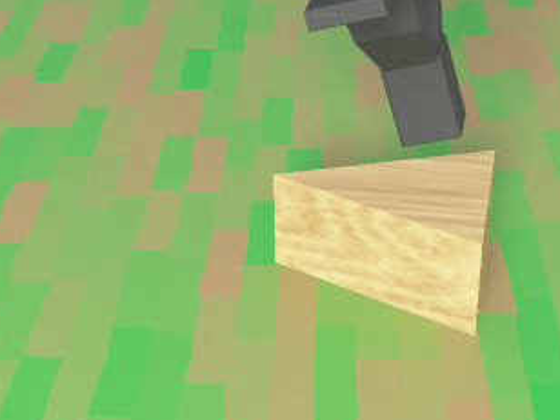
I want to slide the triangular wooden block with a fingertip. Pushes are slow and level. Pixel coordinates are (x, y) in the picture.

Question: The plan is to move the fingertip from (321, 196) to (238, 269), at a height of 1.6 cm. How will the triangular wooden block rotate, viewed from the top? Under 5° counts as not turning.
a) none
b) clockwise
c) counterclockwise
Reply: c
